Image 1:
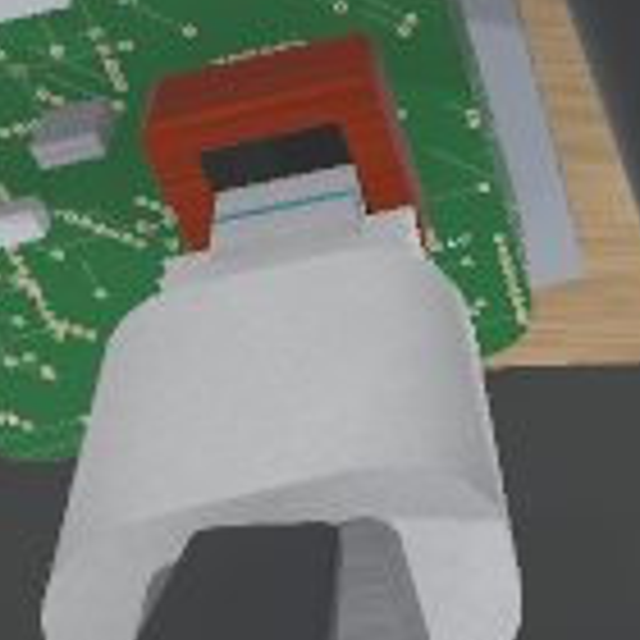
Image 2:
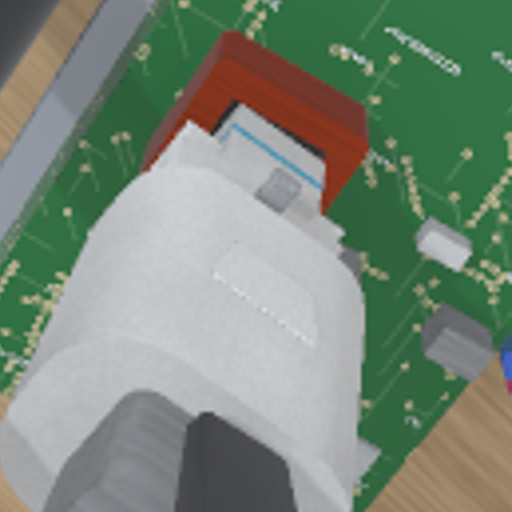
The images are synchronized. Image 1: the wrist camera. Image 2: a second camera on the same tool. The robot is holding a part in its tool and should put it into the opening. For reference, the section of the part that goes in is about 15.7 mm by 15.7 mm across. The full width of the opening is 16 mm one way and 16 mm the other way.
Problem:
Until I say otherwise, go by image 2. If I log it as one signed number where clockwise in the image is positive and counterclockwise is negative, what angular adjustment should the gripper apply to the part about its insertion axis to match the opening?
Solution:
-4°
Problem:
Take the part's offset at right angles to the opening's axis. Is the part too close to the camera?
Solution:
Yes.
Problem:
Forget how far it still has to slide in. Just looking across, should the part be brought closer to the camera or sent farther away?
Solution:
farther away
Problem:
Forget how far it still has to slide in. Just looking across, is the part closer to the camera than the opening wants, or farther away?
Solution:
closer
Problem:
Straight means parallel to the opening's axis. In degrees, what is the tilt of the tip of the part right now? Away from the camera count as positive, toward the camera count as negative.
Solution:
-2°
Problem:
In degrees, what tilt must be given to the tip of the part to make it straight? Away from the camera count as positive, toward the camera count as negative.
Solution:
+2°
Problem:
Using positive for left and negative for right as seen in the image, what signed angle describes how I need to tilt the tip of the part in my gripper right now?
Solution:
5°
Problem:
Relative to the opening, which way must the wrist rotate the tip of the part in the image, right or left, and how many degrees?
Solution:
Left, 5 degrees
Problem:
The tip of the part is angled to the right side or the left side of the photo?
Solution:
It is angled to the right side.
